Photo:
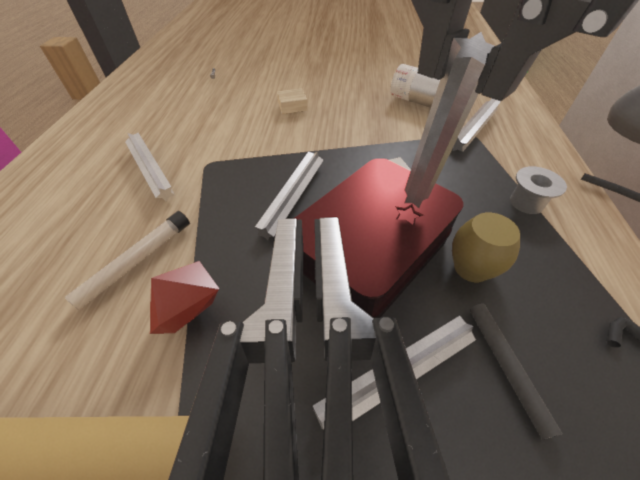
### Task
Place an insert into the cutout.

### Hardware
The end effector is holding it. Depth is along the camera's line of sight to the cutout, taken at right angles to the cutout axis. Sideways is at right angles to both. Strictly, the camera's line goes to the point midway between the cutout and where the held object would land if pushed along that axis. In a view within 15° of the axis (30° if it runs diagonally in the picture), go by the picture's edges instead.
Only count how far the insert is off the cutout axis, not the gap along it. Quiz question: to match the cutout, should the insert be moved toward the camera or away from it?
Toward it
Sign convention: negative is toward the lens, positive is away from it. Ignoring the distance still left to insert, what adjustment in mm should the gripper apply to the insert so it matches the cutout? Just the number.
-5.1
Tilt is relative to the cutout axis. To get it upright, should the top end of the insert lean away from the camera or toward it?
away
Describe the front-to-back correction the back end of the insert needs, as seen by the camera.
Leaning away from the camera
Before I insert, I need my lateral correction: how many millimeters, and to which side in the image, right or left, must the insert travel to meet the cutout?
1.0 mm, left
